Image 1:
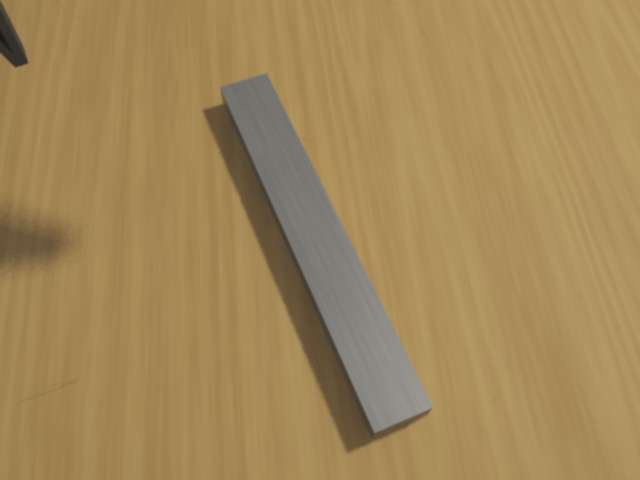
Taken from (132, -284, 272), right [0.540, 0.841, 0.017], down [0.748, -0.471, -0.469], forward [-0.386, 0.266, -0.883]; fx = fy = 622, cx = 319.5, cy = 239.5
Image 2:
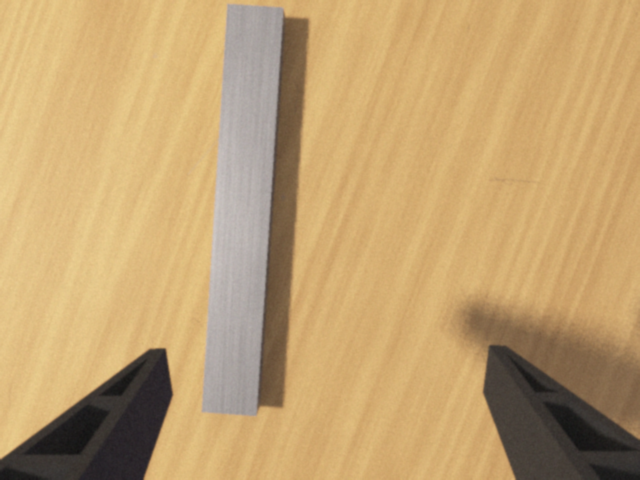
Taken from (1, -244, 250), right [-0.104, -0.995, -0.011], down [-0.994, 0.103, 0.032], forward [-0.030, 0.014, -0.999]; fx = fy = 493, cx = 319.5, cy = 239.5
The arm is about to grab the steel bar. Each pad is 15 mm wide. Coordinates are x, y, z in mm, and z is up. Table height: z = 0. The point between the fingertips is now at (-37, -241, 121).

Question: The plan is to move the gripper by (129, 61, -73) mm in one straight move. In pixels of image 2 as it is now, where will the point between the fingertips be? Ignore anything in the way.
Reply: (143, 17)

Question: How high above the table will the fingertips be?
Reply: 49 mm

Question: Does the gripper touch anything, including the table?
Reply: No
